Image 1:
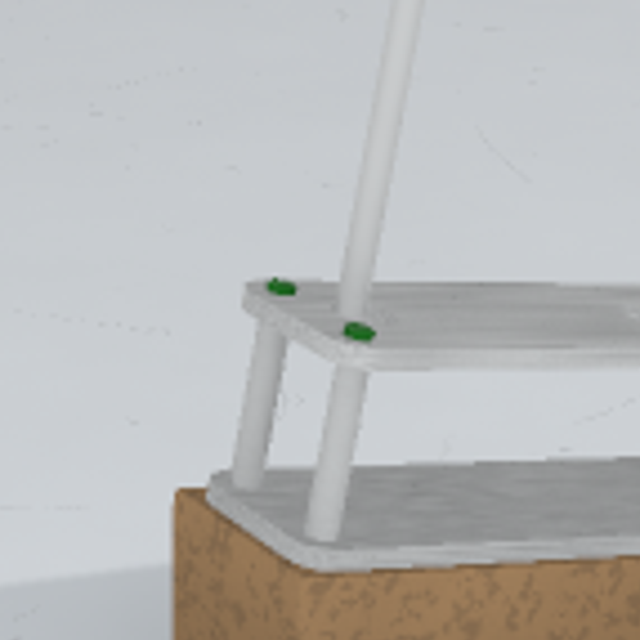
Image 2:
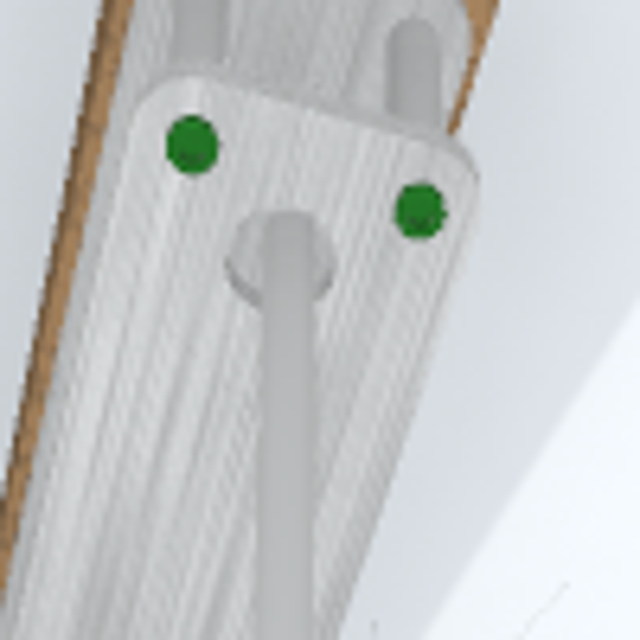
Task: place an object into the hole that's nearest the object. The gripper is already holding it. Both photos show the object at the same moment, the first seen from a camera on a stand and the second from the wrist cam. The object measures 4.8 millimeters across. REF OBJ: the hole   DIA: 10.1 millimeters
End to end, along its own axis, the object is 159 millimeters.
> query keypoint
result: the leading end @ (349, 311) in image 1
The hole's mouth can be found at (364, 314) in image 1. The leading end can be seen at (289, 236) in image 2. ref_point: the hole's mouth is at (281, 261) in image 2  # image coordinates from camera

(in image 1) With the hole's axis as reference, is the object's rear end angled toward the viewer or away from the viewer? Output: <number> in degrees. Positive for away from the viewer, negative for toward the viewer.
0
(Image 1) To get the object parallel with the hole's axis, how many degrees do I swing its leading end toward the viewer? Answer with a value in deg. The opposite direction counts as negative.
0
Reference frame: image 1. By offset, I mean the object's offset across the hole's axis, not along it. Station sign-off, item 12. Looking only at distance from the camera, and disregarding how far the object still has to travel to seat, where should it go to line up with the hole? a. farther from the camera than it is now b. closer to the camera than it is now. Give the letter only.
a
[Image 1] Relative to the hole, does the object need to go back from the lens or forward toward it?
Back from the lens, 1.5 mm.
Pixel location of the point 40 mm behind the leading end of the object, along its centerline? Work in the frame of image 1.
(399, 47)
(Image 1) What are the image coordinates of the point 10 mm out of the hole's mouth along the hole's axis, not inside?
(376, 248)
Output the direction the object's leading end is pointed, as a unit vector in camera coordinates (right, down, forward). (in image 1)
[-0.17, 0.98, 0.13]
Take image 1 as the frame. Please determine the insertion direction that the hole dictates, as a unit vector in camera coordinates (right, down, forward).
[-0.17, 0.98, 0.13]
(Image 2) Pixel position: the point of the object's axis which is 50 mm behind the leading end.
(284, 572)
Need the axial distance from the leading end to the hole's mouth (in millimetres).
0.3 mm
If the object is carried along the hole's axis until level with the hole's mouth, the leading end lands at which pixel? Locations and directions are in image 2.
(289, 234)
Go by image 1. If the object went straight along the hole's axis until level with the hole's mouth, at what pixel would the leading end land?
(349, 313)
